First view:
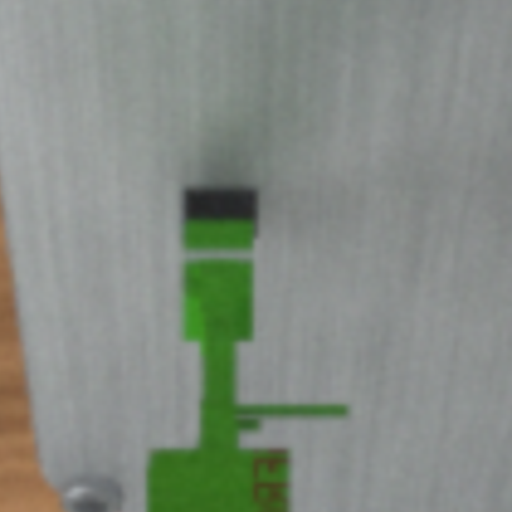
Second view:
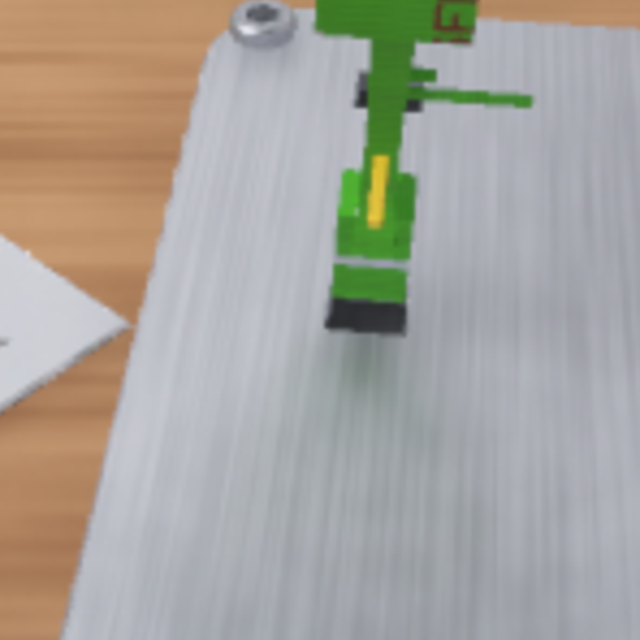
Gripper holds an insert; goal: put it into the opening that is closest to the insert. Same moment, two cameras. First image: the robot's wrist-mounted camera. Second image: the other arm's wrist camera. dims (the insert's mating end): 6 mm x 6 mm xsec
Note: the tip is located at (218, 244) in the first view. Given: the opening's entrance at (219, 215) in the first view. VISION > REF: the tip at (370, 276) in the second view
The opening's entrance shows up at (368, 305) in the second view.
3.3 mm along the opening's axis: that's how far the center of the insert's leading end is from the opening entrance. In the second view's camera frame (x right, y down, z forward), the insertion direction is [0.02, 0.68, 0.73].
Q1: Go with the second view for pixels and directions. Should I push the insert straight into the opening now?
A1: Yes. It's lined up and straight, so guide it straight in.
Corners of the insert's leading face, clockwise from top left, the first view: (183, 220), (253, 220), (252, 267), (184, 267)
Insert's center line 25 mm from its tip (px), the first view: (218, 479)
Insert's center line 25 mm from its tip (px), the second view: (396, 9)
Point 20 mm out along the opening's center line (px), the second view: (387, 106)
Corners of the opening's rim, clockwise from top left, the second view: (333, 277), (408, 283), (404, 334), (326, 327)
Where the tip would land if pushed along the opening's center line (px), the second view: (367, 306)
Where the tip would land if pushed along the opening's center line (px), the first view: (218, 216)
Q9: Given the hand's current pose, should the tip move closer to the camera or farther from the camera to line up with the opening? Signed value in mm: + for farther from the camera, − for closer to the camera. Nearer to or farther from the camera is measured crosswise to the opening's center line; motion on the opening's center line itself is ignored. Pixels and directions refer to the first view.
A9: 0
